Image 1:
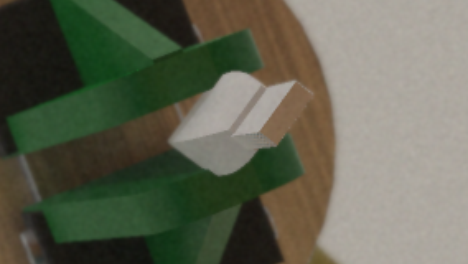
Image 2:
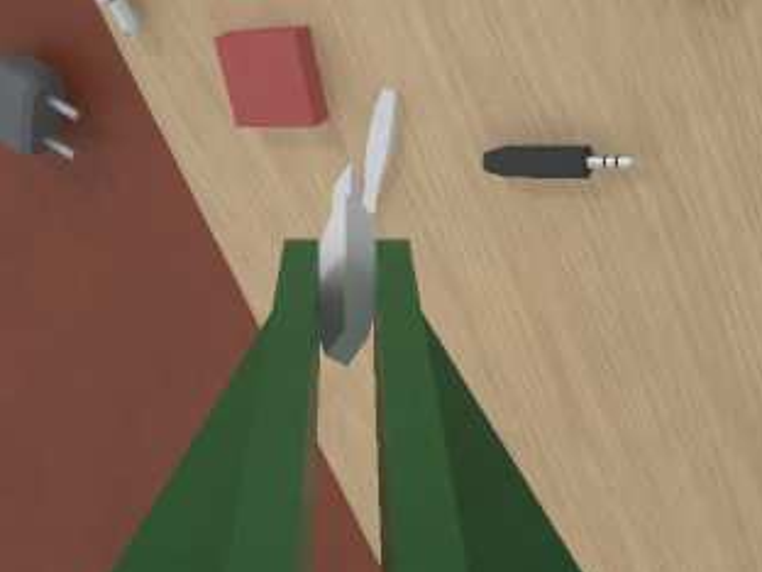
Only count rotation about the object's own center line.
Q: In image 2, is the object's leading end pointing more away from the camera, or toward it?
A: away
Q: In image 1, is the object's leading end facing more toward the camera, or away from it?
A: toward
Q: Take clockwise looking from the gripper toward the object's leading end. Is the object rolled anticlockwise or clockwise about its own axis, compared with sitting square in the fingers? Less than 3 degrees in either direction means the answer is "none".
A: clockwise
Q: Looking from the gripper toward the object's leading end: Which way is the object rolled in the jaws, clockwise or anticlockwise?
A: clockwise
